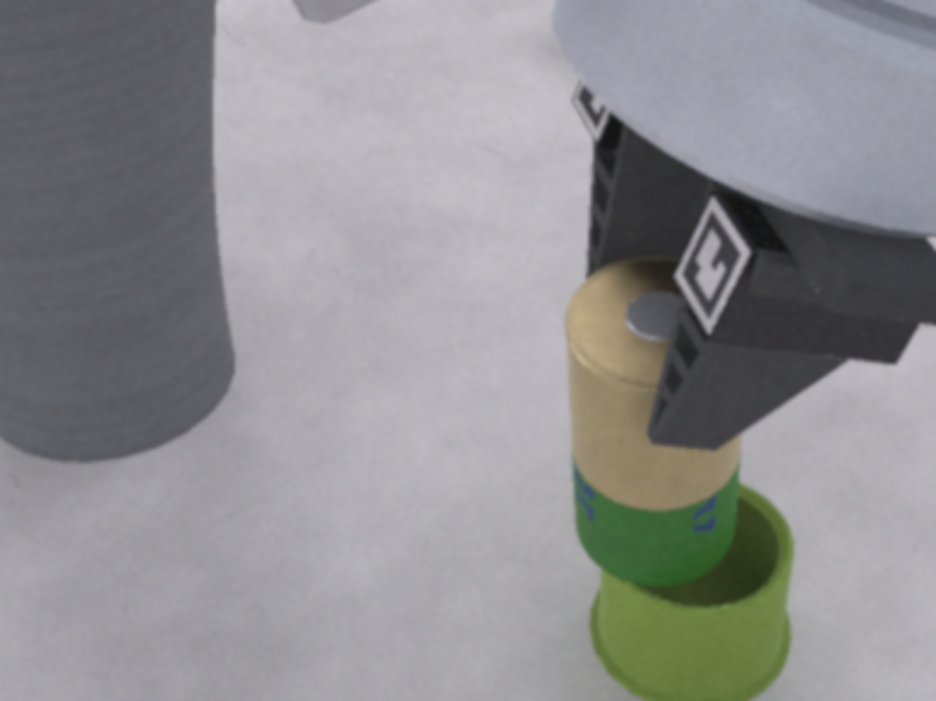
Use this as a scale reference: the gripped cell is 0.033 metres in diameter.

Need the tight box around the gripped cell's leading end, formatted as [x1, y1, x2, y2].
[575, 456, 734, 587]
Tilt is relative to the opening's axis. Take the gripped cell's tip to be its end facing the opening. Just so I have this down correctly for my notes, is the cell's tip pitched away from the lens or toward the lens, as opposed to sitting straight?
Away
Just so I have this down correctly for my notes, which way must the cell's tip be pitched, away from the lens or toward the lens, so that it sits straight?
Toward
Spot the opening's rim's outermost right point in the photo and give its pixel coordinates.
(780, 546)
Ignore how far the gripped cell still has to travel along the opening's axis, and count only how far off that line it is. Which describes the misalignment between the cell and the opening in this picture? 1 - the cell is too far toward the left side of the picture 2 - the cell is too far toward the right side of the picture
1
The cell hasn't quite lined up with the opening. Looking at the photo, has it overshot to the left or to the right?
It has overshot to the left.
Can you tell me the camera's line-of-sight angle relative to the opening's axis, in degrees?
44
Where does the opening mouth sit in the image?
(697, 538)
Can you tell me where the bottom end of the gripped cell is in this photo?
(654, 519)
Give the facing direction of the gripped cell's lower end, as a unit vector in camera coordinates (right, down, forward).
[0.06, 0.70, 0.71]
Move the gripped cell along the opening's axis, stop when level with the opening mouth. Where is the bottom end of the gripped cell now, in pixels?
(654, 528)
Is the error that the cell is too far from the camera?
Yes
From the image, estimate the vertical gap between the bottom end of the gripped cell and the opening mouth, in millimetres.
2.5
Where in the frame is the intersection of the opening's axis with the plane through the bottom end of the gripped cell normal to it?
(698, 529)
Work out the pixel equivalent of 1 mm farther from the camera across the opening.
3.6
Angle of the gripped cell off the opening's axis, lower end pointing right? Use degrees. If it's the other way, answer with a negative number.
1
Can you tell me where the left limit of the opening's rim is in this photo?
(616, 530)
